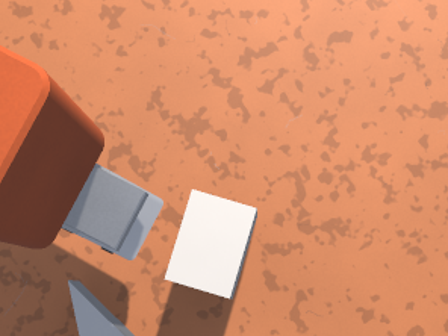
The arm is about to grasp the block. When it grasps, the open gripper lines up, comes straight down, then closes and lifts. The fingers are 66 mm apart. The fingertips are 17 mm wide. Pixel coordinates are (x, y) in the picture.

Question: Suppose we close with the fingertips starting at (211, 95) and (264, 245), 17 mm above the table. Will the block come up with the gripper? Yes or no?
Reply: No
